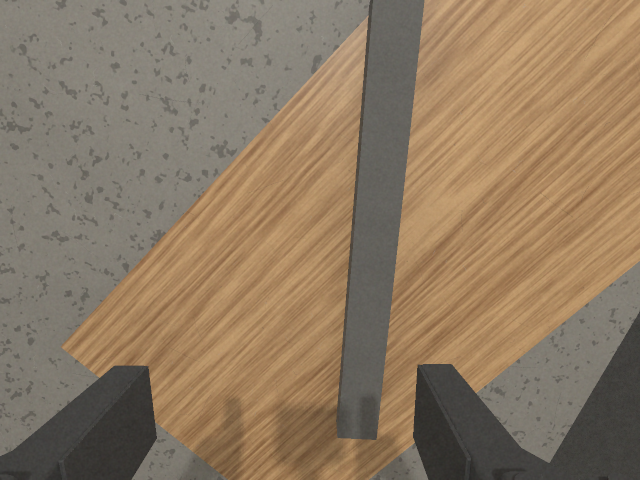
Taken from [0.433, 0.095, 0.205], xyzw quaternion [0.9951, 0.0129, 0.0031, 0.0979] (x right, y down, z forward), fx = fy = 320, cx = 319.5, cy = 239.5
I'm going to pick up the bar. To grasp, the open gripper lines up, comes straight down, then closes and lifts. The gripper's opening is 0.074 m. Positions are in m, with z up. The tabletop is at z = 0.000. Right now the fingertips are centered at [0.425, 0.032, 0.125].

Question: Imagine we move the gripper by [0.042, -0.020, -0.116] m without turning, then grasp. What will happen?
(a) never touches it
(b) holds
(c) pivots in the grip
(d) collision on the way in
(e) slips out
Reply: b
